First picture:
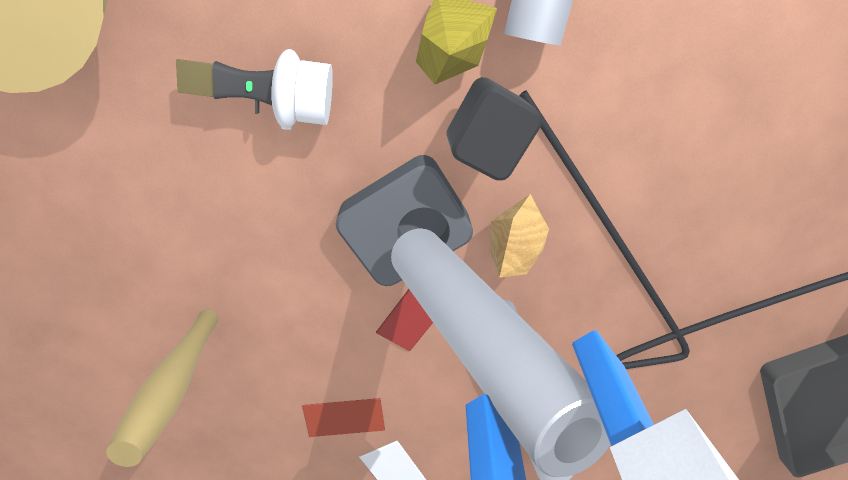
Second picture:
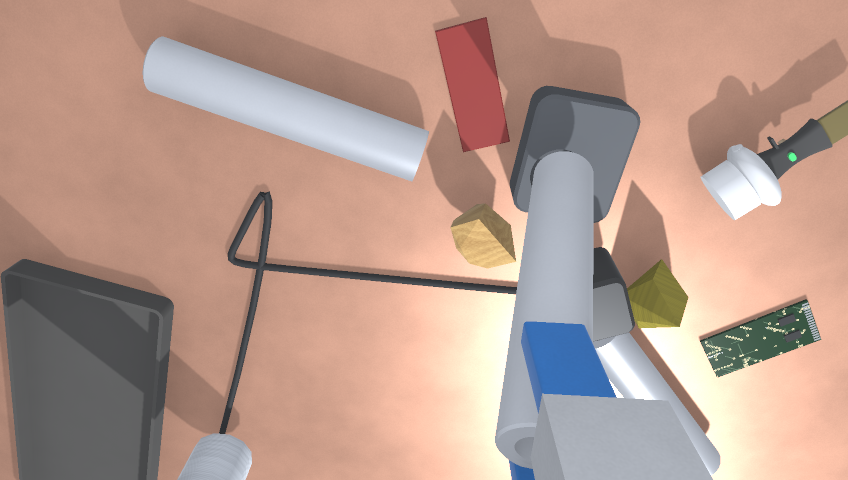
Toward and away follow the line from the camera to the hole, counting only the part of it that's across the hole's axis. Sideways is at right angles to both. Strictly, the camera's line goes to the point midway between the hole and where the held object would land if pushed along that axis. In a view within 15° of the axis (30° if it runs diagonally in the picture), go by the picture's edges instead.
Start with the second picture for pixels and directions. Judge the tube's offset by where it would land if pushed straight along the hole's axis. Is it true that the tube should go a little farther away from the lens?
Yes
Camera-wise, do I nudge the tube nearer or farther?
farther
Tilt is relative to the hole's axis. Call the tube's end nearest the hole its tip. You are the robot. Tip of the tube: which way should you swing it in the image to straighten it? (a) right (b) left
b
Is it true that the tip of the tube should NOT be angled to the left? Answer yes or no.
no
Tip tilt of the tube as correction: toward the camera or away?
As correction, the tip should be tilted 8° away from the camera.
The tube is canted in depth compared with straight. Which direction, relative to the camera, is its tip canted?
Toward the camera
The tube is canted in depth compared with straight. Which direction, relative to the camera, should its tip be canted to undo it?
Away from the camera
